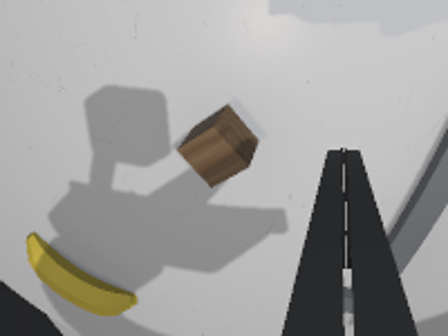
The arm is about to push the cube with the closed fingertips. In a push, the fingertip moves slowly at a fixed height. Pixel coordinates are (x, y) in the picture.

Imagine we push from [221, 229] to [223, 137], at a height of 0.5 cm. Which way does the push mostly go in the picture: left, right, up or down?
up

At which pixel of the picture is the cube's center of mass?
[219, 145]

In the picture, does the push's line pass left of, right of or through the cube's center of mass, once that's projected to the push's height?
Through it

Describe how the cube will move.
It slides along with almost no turn.
